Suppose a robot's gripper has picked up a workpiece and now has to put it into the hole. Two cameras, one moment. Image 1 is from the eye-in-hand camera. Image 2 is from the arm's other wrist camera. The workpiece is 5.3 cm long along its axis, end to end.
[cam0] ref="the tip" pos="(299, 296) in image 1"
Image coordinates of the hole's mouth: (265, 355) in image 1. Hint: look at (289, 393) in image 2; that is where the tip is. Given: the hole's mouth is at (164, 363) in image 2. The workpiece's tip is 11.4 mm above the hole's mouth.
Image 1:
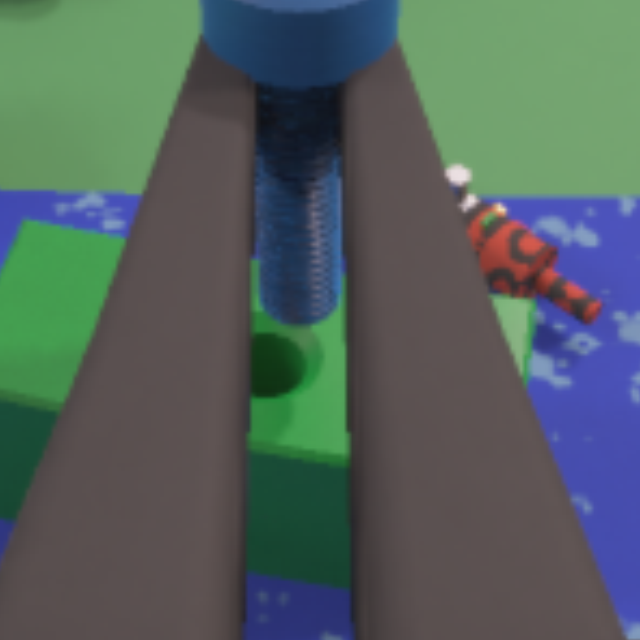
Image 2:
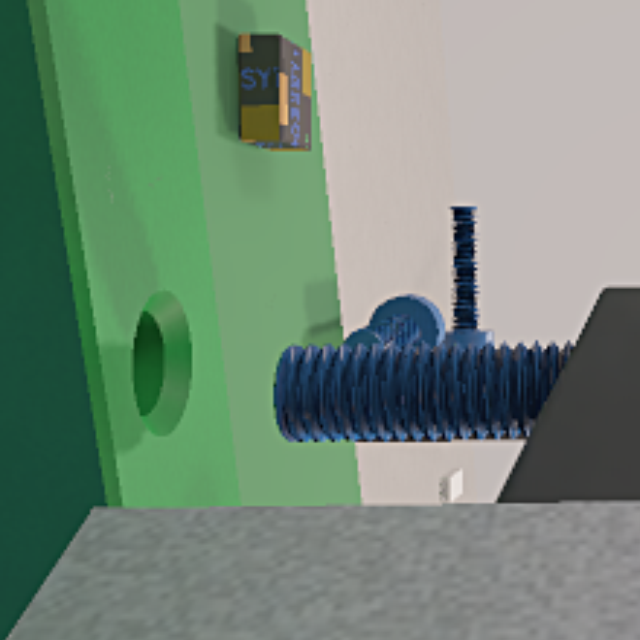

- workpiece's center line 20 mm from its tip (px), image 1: (299, 182)
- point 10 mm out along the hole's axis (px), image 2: (266, 362)
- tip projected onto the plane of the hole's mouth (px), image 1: (298, 352)
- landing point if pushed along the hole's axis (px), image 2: (174, 394)
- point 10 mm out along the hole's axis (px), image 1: (265, 306)
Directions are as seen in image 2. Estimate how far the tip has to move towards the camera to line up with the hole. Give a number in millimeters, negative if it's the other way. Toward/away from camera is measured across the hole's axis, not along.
2.7
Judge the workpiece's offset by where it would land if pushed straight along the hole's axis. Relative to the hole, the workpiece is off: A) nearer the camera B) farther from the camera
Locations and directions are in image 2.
B
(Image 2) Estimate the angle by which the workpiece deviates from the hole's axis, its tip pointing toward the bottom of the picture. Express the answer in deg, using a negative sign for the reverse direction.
0.3
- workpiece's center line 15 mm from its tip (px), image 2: (439, 391)
